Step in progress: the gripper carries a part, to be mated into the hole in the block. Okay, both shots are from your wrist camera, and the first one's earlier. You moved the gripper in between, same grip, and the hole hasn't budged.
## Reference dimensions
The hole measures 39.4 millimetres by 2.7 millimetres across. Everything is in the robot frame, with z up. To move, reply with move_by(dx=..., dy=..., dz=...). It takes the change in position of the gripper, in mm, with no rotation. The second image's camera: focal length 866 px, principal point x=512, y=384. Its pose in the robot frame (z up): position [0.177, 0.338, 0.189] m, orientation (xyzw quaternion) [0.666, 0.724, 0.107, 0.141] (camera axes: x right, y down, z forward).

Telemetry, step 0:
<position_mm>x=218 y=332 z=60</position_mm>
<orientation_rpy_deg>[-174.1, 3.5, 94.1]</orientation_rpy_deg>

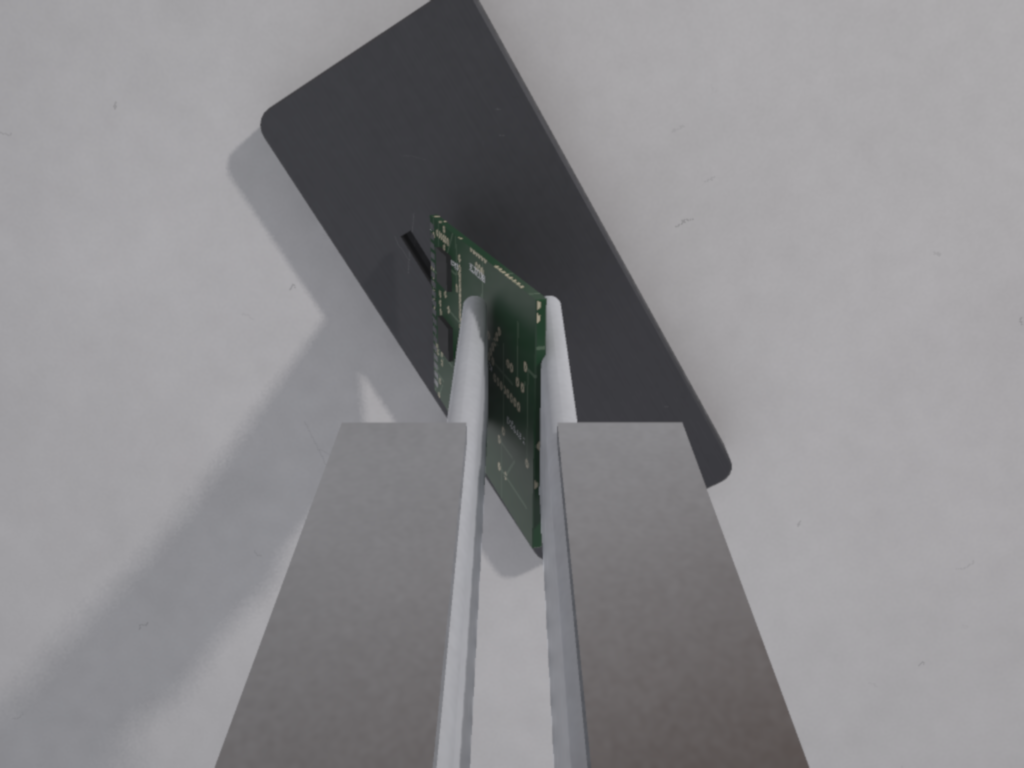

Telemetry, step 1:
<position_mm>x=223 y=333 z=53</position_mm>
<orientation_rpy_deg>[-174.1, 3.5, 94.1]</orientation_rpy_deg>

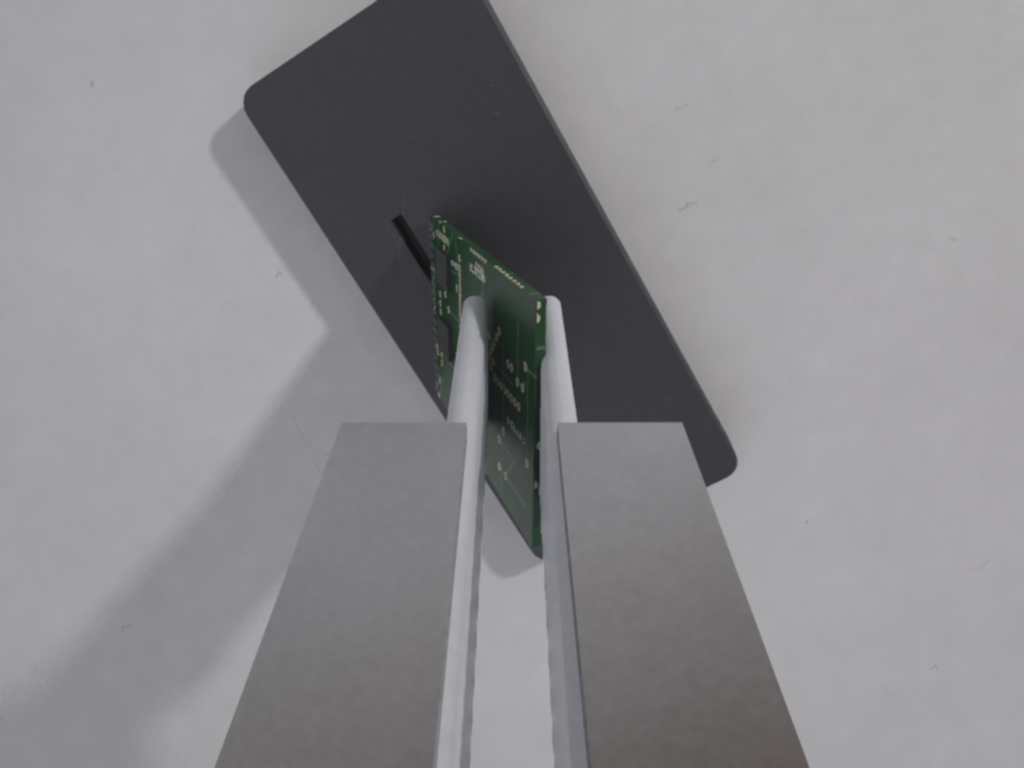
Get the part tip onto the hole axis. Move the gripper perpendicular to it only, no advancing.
move_by(dx=-1, dy=2, dz=0)

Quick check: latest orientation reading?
[-174.1, 3.5, 94.1]
